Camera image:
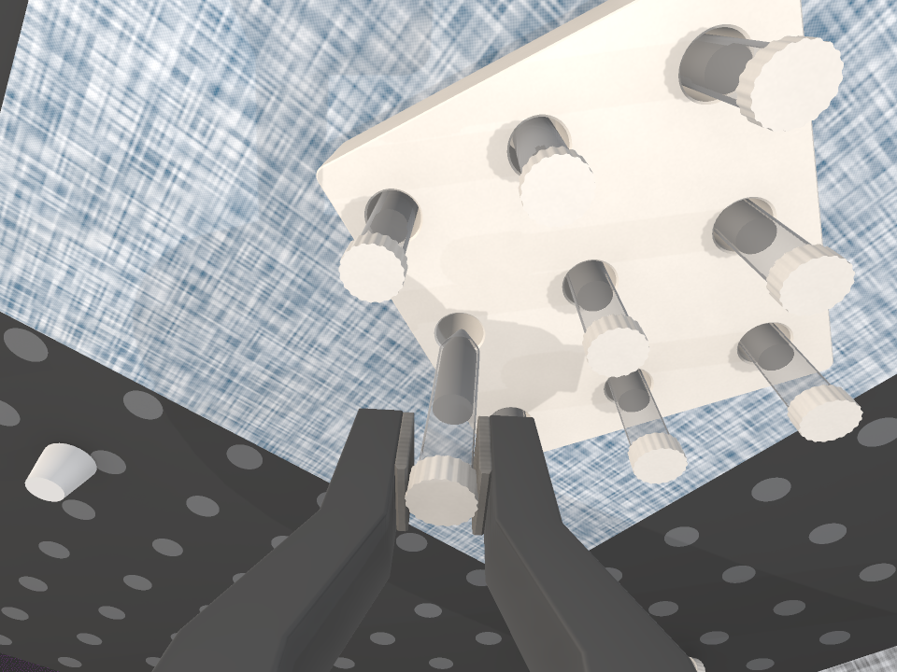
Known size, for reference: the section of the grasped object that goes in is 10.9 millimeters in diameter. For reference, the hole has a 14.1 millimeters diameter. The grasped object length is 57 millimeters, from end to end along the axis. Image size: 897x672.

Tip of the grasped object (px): (461, 333)
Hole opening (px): (459, 334)
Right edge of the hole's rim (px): (483, 335)
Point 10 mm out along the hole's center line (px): (458, 354)
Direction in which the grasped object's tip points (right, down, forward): [0.09, -0.55, 0.83]
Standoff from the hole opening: 6 mm
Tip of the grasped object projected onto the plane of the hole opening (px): (462, 321)
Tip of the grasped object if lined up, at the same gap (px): (459, 346)
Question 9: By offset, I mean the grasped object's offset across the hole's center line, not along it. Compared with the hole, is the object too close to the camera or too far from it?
Too close
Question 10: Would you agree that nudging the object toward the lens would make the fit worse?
Yes
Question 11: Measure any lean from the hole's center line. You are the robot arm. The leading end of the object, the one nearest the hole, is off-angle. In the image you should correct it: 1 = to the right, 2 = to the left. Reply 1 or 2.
2
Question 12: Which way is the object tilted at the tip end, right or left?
Right
